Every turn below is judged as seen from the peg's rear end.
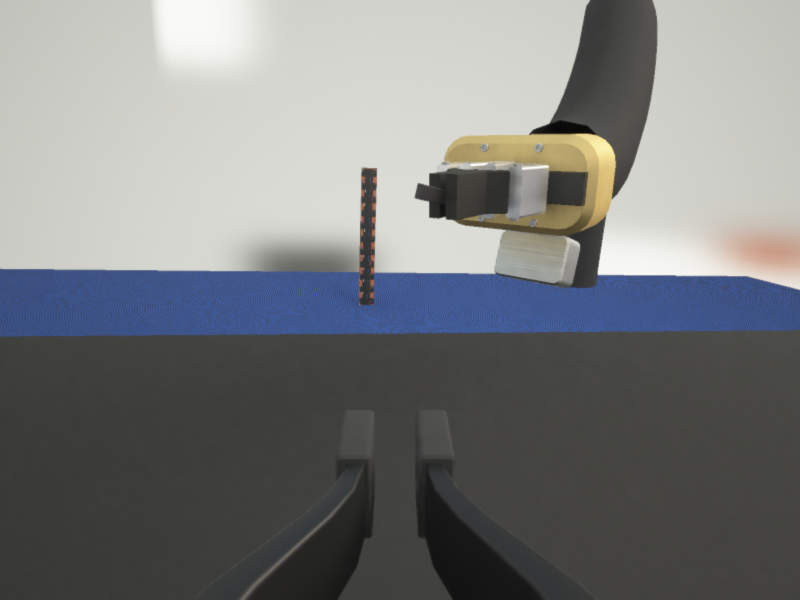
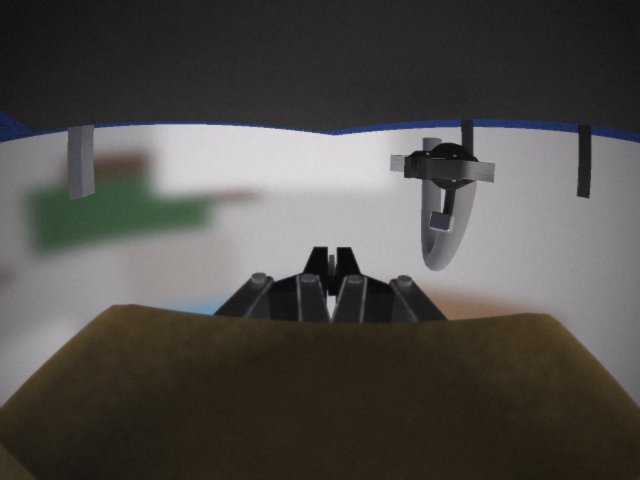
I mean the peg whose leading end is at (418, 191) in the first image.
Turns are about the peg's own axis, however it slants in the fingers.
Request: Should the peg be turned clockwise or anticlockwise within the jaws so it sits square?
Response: clockwise
